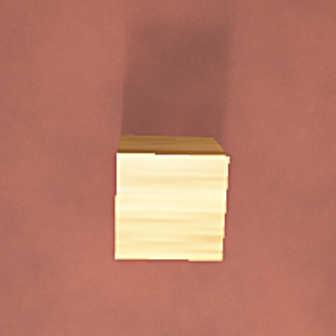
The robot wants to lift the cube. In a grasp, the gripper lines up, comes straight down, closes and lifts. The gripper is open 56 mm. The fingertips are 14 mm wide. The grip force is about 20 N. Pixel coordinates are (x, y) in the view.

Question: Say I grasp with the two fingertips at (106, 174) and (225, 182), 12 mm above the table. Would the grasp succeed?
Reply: Yes.
